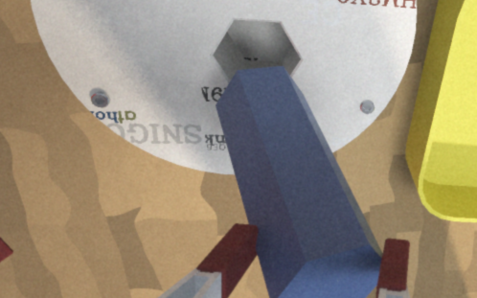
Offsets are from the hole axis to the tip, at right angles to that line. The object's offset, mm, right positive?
4.8 mm
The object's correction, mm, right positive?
-4.8 mm
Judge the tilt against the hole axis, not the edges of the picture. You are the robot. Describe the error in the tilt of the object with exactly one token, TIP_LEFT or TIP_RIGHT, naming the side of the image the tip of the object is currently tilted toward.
TIP_LEFT
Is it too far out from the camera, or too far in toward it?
Too far out from the camera, 10.0 mm.
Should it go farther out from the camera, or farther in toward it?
Farther in toward the camera, 10.0 mm.
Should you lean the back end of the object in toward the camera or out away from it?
toward
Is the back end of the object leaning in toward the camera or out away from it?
away
